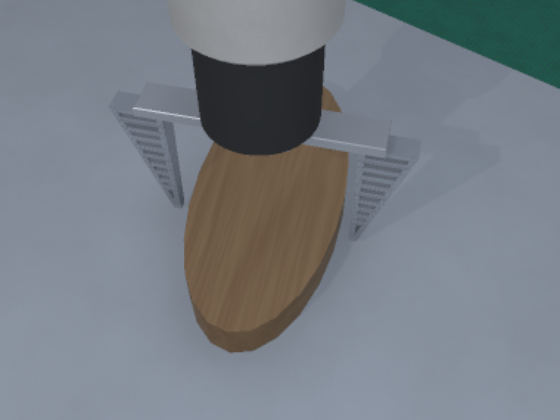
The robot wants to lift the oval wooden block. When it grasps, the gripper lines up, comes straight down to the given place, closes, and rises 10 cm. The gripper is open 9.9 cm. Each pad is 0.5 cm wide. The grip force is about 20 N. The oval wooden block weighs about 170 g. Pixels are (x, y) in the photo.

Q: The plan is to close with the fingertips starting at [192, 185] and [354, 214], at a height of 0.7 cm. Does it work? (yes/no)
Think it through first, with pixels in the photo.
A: Way in: clear.
The fingers overlap it by 1.4 cm from their tips.
Width at the pads: 8.5 cm
Once gripped, the pads press on it head-on.
Weight: about 170 g
Center of mass: [271, 194], 0.3 cm horizontally from the middle of where it's gripped
The pads can hold that.
Answer: yes
